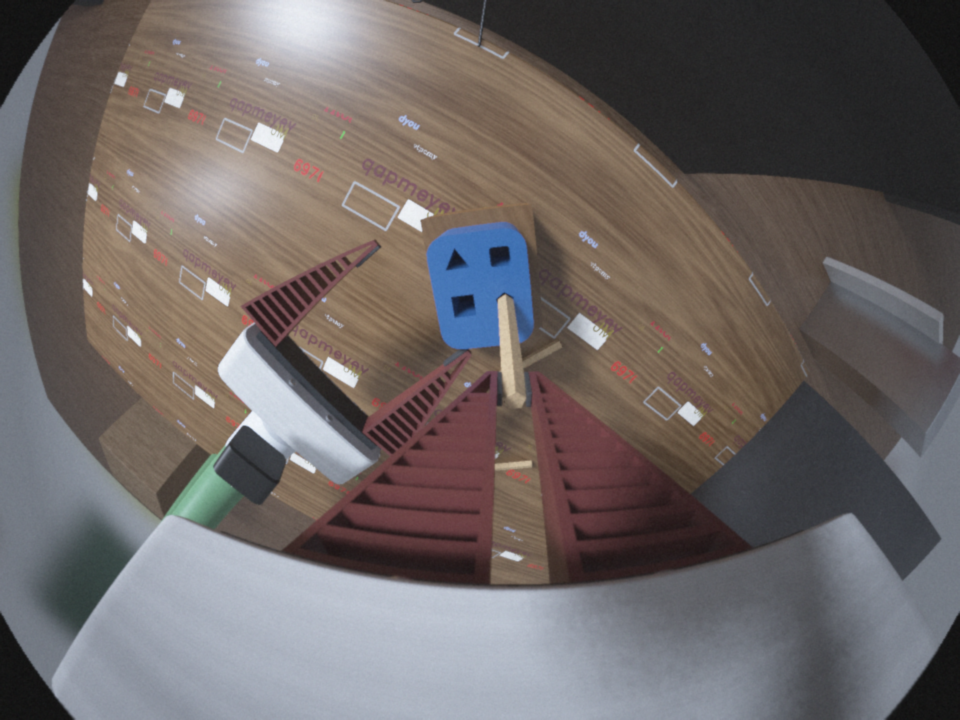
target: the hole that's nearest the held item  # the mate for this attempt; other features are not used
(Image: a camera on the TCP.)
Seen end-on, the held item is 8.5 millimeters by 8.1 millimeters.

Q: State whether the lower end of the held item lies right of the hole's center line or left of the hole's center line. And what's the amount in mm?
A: 0 mm
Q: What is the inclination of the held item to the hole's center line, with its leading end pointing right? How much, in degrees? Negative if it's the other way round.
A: 0
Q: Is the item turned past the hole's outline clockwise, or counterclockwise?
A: clockwise
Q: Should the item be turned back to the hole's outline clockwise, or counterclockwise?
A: counterclockwise
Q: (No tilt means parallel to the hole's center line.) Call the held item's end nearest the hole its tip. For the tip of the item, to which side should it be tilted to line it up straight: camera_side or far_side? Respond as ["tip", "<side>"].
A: ["tip", "far_side"]
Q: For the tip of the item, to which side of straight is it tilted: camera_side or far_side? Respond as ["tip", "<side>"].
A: ["tip", "camera_side"]
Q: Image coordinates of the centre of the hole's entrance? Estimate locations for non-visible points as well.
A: (505, 301)
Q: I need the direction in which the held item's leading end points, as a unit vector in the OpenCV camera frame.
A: [0.02, -0.57, 0.82]
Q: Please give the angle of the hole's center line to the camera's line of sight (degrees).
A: 18
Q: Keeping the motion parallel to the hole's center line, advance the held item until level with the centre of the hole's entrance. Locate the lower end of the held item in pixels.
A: (505, 301)
